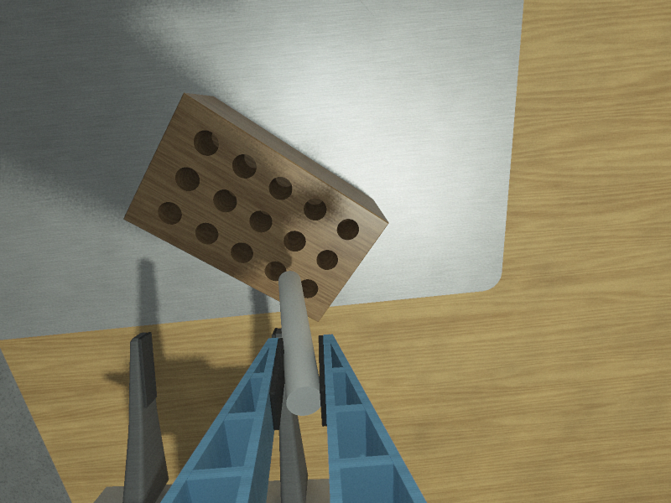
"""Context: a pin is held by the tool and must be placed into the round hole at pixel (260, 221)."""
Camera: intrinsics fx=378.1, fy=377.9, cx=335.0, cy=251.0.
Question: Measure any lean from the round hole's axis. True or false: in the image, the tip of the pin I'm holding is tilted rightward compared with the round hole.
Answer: False
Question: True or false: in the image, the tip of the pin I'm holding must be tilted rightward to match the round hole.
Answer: True
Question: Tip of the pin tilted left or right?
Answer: Left
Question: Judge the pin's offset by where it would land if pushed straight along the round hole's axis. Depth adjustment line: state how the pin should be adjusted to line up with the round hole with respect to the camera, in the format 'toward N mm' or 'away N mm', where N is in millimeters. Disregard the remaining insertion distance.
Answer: toward 19 mm
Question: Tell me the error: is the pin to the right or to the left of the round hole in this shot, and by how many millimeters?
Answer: To the right, 21 millimeters
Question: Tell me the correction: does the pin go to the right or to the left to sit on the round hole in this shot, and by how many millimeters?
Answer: To the left, 21 millimeters
